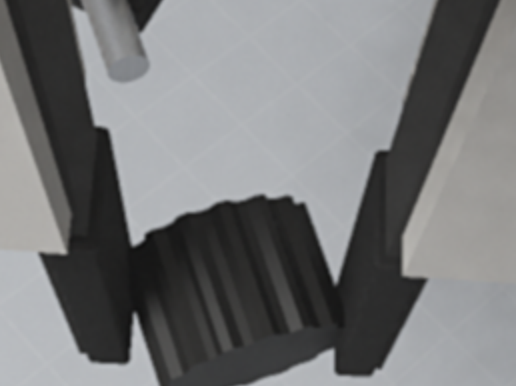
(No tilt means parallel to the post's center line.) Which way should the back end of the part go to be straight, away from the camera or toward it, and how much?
Toward the camera, 4 degrees.

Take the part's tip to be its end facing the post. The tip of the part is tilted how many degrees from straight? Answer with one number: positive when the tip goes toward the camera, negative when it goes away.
+4°

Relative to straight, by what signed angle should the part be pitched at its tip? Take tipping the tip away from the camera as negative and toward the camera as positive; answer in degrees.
-4°

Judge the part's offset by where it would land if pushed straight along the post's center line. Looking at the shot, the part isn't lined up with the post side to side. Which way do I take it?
Left

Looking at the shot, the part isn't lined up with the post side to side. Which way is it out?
Right

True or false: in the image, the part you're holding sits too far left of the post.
False

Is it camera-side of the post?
Yes.

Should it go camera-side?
No.
